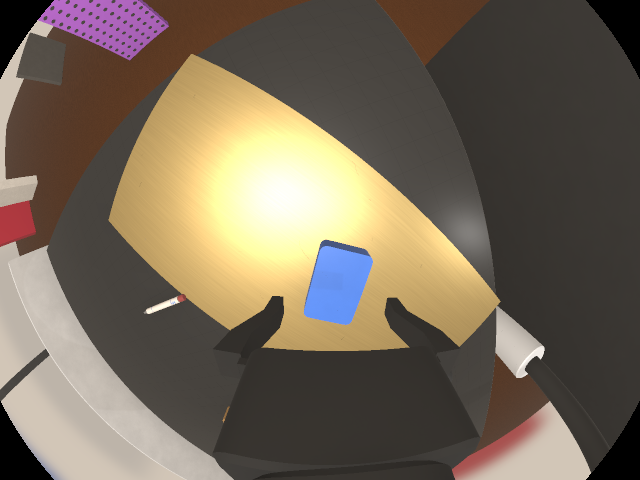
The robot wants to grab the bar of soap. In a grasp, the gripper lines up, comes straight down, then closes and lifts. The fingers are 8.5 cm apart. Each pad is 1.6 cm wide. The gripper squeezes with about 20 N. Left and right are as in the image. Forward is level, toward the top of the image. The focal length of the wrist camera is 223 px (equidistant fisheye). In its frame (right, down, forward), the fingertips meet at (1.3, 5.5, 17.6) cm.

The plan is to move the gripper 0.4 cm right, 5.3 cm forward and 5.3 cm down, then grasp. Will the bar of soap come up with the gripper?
No.

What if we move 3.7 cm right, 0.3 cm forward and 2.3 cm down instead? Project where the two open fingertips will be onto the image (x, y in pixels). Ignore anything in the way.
(328, 289) and (416, 288)

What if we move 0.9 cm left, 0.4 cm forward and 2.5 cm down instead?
(278, 286) and (369, 288)
